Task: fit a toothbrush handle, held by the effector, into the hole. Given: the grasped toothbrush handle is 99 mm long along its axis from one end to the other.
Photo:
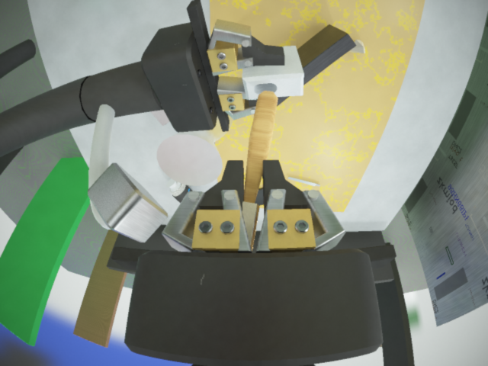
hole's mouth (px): [265, 88]
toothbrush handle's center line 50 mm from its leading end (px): [256, 161]
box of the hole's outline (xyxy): [253, 83, 277, 94]
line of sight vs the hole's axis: 41°
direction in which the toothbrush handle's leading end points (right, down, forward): [0.18, -0.91, 0.38]
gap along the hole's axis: 4.2 mm
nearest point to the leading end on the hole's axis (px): [265, 93]
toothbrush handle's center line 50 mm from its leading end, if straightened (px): [274, 160]
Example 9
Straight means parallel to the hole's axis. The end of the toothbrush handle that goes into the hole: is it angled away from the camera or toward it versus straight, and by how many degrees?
Toward the camera, 2°
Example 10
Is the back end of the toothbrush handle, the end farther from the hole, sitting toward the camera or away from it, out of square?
Away from it
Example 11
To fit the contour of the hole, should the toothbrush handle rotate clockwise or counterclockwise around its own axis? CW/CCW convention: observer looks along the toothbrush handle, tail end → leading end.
counterclockwise
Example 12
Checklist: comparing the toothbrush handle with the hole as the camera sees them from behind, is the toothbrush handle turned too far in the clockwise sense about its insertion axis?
Yes
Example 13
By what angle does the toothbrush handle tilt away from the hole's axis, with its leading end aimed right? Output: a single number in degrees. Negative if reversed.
10
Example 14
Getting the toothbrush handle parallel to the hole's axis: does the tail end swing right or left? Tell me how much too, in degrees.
right, 10°
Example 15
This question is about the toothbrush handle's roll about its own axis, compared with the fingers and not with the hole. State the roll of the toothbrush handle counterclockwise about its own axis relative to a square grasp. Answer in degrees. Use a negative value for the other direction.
0
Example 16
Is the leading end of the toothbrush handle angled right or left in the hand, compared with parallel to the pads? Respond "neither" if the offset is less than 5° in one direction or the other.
right
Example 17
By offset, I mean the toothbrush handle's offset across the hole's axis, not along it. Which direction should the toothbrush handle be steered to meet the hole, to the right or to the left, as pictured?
It should be steered to the left.
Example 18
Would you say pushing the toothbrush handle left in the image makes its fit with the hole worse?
No
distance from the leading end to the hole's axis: 1.8 mm
